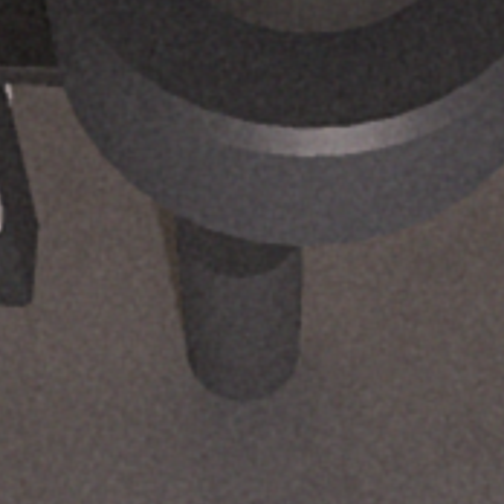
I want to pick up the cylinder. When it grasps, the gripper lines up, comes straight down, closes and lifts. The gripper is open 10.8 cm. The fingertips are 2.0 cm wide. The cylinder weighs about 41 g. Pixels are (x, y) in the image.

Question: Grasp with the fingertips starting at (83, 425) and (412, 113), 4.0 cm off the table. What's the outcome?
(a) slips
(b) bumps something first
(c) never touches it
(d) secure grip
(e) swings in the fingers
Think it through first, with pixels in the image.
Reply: Way in: clear.
The fingers overlap it by 3.6 cm from their tips.
Width at the pads: 2.8 cm
Once gripped, the pads press on it head-on.
Weight: about 41 g
Center of mass: (241, 287), 0.2 cm horizontally from the middle of where it's gripped
The pads can hold that.
Answer: d
